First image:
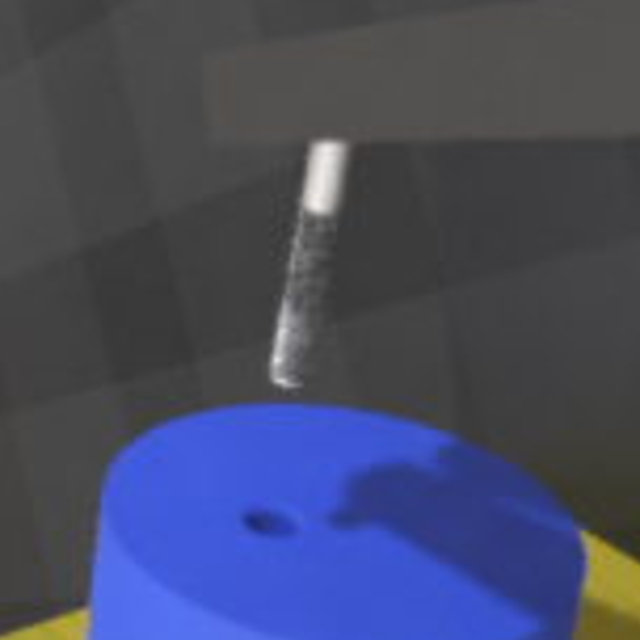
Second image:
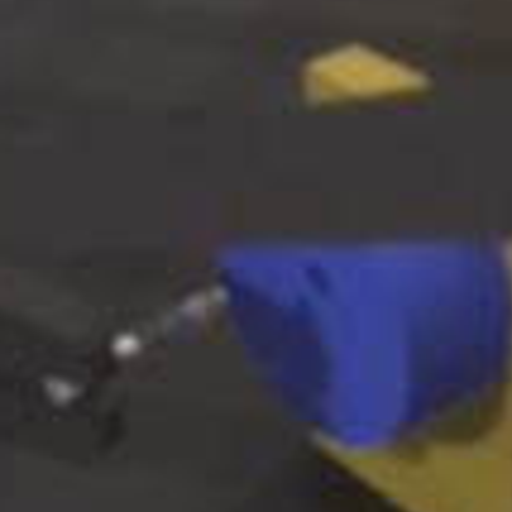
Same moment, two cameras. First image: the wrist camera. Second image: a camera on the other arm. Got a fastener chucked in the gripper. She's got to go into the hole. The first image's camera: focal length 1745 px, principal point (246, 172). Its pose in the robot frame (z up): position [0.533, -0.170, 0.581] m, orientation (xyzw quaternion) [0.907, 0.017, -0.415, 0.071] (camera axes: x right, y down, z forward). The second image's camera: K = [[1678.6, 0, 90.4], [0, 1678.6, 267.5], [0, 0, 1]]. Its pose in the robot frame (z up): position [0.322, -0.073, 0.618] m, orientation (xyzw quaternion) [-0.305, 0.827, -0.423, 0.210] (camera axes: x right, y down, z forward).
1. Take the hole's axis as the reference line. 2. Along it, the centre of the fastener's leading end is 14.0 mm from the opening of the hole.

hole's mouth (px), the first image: (273, 520)
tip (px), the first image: (288, 378)
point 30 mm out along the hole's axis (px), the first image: (324, 165)
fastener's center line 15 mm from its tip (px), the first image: (323, 190)
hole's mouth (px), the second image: (316, 283)
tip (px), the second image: (219, 299)
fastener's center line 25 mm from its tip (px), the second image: (55, 387)
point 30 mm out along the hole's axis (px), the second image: (127, 374)
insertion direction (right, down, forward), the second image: [0.83, -0.37, 0.42]
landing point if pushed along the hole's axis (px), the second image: (305, 258)
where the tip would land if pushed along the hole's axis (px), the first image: (264, 541)

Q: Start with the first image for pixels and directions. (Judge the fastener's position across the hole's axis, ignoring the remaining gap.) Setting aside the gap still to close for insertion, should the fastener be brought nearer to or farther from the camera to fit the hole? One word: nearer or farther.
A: farther

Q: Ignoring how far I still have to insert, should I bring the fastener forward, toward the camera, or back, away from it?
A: I should bring it back.

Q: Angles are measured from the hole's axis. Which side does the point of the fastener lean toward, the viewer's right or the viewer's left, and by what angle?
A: The viewer's left, 2°

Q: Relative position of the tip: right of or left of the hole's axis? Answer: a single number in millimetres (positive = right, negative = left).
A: -0.4
